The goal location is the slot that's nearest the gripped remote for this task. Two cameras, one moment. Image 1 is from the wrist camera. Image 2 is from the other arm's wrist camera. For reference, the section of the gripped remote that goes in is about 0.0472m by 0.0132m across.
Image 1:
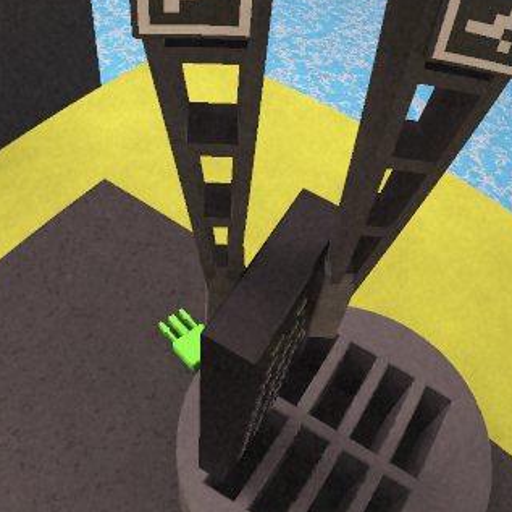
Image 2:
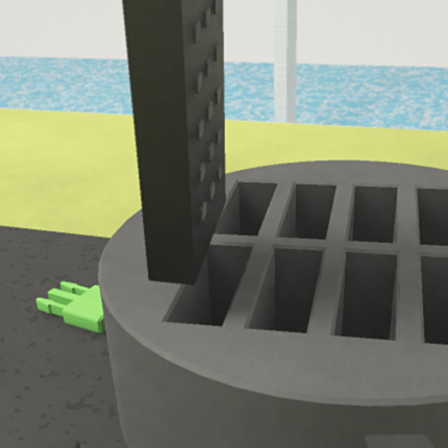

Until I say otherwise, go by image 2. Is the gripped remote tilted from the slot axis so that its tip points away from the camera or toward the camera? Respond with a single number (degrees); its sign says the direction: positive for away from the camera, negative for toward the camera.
6.2
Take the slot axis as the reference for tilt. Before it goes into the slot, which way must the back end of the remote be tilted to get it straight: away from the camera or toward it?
The back end must be tilted 6.2° away from the camera.
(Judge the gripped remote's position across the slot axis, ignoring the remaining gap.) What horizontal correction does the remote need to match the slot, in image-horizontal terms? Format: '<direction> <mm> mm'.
right 6.2 mm
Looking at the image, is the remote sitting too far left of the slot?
Yes
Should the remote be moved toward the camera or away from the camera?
toward the camera
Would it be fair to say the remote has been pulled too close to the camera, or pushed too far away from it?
pushed
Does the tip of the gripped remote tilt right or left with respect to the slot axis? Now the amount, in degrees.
left, 1.3°
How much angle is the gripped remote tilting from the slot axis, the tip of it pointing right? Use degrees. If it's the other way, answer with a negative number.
-1.3
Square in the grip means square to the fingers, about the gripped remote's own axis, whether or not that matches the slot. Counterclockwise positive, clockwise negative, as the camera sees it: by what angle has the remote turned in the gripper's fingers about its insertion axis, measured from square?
-31.0°
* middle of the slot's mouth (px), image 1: x=248, y=449
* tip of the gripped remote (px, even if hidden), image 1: x=238, y=432
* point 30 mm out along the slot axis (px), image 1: x=255, y=424
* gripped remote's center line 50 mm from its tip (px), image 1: x=248, y=396
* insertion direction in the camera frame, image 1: [0.00, 0.48, 0.88]
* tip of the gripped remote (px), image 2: x=190, y=239
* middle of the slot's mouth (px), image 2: x=213, y=278
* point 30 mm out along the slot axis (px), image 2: x=207, y=188
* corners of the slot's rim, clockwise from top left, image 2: x=206, y=241, x=253, y=244, x=221, y=324, x=165, y=320
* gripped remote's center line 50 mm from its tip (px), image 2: x=182, y=76
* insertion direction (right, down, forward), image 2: [0.05, 0.86, 0.51]
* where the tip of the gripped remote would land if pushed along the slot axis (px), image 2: x=193, y=277
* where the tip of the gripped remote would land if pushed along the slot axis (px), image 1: x=236, y=442
